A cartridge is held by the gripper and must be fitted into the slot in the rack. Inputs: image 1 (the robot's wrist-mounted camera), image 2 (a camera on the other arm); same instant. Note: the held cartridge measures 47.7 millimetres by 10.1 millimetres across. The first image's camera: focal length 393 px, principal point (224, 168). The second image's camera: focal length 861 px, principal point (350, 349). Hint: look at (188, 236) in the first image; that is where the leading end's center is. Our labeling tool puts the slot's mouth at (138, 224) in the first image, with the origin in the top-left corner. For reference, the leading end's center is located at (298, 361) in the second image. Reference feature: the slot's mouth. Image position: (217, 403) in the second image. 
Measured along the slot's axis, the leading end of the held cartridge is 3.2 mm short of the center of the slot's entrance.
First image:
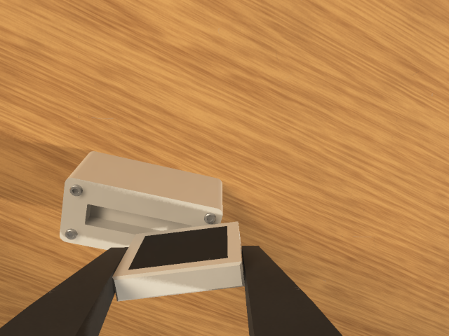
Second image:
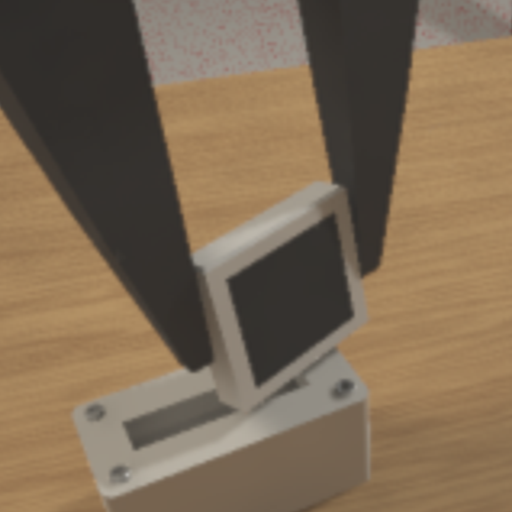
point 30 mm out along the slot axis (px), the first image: (124, 264)
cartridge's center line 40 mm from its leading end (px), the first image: (179, 279)
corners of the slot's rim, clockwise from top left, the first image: (87, 203), (191, 225), (186, 244), (84, 224)
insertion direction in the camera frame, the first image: [-0.01, -0.39, 0.92]
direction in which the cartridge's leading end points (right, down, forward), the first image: [0.00, -0.22, 0.97]
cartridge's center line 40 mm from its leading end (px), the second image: (266, 229)
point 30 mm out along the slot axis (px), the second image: (200, 314)
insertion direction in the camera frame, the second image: [0.03, 0.75, 0.67]
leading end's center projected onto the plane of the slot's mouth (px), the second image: (299, 370)
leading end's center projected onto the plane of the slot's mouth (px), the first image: (189, 233)
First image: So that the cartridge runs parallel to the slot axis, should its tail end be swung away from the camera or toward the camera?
away
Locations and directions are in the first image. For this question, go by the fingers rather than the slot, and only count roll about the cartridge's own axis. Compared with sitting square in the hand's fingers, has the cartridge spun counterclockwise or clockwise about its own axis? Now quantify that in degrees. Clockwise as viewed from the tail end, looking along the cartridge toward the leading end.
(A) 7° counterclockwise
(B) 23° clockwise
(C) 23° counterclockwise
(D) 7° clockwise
A
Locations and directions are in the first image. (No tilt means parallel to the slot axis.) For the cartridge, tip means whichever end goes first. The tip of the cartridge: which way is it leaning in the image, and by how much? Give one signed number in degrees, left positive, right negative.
-3°
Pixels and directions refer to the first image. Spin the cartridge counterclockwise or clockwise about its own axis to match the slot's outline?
clockwise
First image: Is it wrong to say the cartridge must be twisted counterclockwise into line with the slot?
Yes
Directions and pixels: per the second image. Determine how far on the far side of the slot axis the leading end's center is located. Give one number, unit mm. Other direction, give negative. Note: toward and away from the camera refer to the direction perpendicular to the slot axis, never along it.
+8
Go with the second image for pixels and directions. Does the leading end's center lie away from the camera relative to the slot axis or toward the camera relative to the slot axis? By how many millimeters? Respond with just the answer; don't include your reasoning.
away, 8 mm
